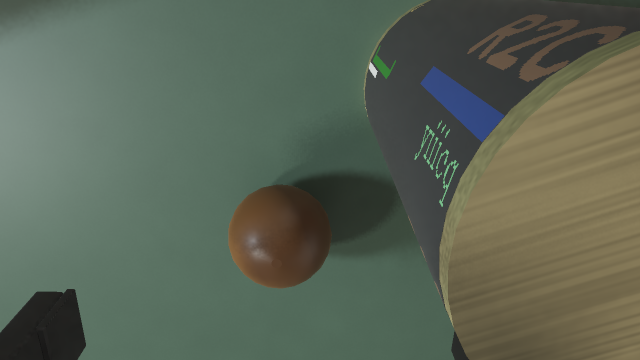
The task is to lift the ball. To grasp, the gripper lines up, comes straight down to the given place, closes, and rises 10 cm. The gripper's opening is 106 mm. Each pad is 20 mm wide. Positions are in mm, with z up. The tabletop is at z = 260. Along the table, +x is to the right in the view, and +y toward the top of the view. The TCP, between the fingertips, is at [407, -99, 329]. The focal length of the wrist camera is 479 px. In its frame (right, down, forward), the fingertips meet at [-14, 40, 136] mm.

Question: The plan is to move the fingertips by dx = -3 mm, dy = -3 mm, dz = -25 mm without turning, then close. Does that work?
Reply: No.

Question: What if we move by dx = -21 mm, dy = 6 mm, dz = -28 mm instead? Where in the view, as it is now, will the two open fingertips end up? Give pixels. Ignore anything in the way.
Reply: [51, 247] and [371, 253]

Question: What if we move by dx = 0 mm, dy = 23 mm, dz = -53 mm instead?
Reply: [133, 172] and [422, 178]

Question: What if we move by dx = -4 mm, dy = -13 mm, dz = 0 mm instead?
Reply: [76, 354] and [436, 358]

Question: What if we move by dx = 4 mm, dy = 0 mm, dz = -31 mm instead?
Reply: [135, 258] and [442, 263]
